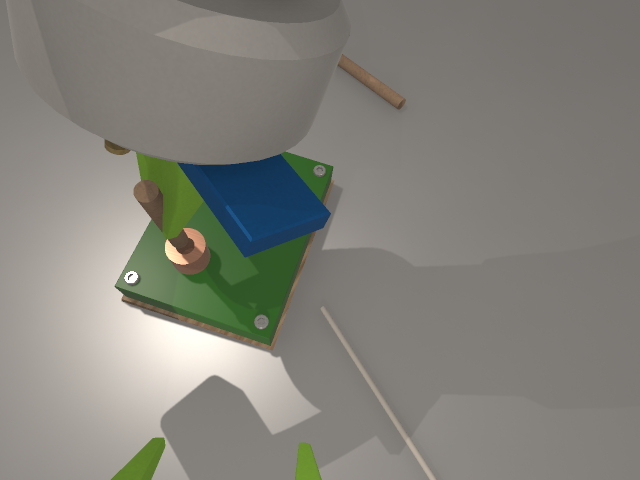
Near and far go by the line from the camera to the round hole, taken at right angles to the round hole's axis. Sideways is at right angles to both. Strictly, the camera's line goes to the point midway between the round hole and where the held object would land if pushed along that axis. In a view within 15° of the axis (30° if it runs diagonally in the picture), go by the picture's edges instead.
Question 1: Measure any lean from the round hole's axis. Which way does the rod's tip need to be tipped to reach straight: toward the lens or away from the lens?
Toward the lens, by 9°.
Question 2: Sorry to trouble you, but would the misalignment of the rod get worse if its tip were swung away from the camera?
Yes
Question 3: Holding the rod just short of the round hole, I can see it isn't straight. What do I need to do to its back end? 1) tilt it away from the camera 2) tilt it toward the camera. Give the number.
1
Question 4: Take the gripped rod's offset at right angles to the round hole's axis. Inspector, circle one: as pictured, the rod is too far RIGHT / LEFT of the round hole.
Left
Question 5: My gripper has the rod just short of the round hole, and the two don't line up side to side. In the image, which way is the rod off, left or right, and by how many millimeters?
Left, 0.9 mm
